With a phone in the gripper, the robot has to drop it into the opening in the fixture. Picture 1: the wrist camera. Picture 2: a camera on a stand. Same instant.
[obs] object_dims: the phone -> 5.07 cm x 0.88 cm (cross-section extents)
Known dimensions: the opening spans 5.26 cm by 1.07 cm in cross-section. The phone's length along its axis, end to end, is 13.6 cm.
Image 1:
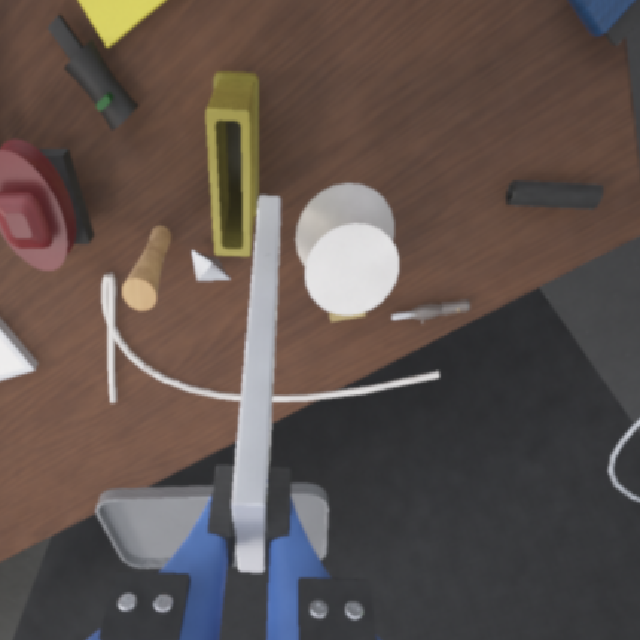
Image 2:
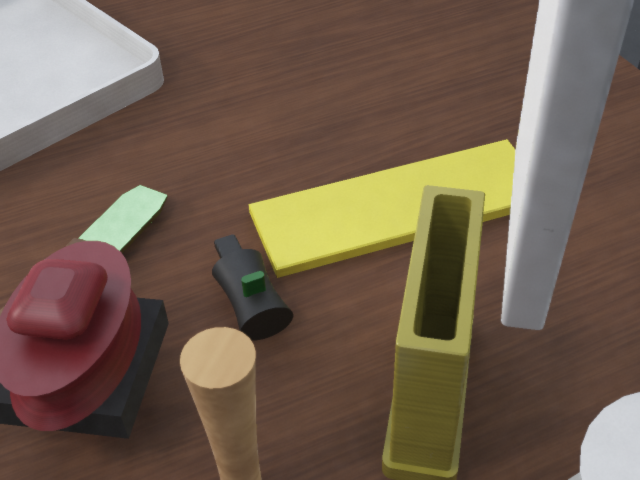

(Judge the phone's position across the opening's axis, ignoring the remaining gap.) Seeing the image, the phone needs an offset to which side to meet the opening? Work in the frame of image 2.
The left

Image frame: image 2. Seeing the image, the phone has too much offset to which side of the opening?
The right

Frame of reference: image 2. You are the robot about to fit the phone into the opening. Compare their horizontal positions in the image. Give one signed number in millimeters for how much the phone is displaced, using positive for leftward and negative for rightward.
-19 mm

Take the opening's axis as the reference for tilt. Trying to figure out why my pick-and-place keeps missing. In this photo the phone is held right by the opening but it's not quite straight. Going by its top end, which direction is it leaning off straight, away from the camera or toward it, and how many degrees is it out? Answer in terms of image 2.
Toward the camera, 11°

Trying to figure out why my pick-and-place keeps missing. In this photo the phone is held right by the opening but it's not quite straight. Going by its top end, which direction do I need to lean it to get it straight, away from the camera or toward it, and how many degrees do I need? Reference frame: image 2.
Away from the camera, 11°

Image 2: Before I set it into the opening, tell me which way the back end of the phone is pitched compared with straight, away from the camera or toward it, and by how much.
Toward the camera by 11°

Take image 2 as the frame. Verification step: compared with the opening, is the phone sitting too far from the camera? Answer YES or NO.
NO

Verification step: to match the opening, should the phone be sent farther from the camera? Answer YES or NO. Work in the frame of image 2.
YES

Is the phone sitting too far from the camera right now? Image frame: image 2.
No
